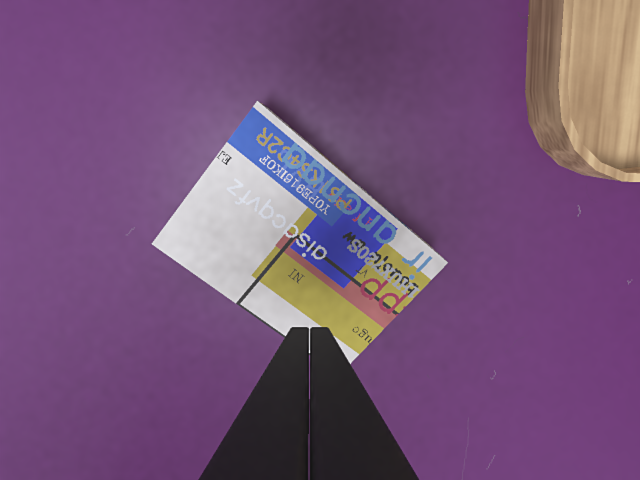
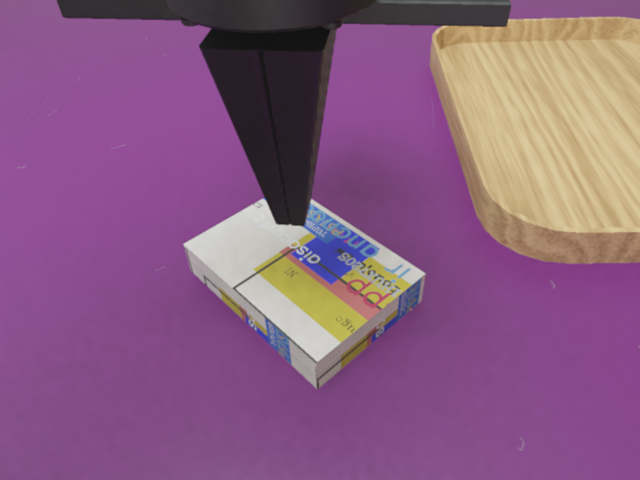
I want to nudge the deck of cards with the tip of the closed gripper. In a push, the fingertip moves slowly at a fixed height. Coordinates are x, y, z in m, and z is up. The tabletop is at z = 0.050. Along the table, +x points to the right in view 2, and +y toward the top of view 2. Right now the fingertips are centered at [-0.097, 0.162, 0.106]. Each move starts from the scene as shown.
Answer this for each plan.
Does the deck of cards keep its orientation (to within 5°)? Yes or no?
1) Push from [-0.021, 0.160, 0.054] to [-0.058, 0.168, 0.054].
Yes
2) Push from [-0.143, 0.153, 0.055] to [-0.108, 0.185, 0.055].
No
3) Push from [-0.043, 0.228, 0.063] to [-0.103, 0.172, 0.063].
Yes
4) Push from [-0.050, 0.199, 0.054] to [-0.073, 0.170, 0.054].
No
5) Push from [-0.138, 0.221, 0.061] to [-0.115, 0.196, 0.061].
Yes
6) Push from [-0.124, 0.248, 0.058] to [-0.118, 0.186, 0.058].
No
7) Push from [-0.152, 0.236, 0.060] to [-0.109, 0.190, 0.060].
Yes
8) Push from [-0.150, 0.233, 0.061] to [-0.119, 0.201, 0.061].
Yes
